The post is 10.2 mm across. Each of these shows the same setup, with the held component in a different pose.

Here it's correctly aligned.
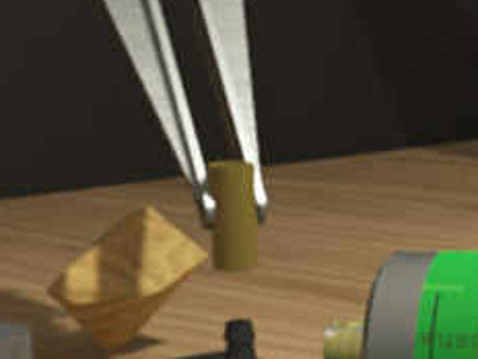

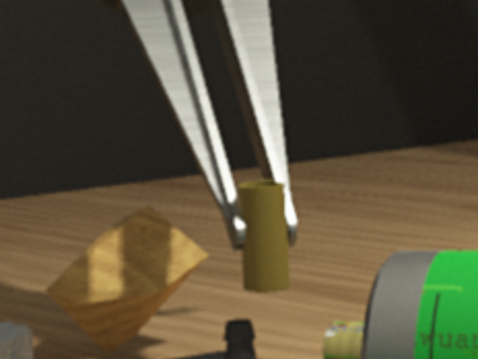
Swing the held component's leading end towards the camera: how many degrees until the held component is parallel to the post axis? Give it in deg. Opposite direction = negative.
2
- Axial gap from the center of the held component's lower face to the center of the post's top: 10.4 mm

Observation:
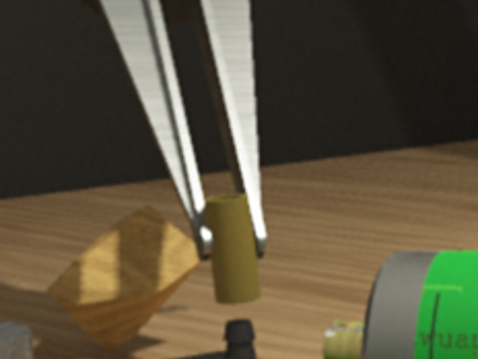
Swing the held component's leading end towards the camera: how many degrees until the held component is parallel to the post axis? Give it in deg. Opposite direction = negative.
0
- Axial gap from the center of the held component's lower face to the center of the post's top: 5.9 mm

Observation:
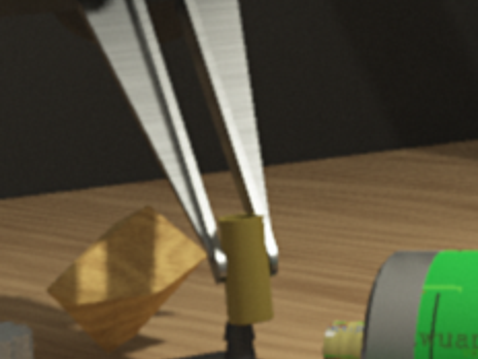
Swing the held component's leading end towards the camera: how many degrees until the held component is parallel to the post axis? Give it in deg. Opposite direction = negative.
1
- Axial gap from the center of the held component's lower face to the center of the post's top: 0.5 mm

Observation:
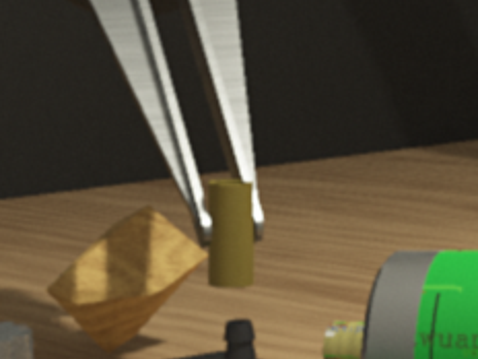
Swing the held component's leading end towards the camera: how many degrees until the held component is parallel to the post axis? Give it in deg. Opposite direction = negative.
-1
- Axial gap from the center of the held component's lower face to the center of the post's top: 10.4 mm

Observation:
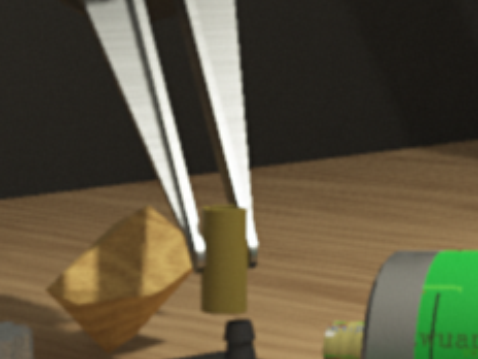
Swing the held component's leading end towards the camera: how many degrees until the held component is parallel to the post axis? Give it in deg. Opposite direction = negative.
-1
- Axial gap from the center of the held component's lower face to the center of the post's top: 3.1 mm

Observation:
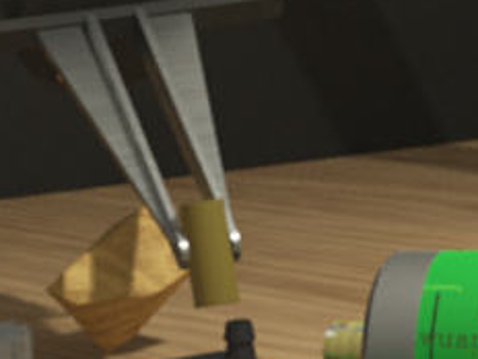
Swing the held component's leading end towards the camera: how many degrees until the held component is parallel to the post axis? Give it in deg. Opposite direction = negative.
-8
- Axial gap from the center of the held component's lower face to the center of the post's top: 5.1 mm
